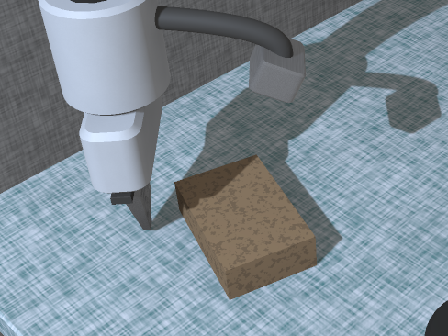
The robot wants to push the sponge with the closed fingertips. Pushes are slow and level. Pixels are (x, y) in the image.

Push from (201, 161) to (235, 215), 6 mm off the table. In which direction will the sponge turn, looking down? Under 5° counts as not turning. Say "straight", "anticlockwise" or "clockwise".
straight
